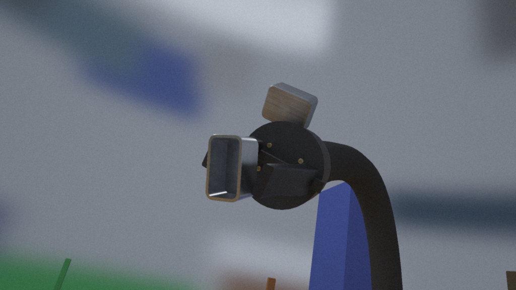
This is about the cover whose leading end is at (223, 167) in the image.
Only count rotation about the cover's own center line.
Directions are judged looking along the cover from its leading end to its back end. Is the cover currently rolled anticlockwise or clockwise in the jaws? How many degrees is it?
anticlockwise, 23°

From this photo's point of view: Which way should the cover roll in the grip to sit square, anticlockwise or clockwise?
clockwise

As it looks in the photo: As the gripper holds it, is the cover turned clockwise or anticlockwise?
anticlockwise
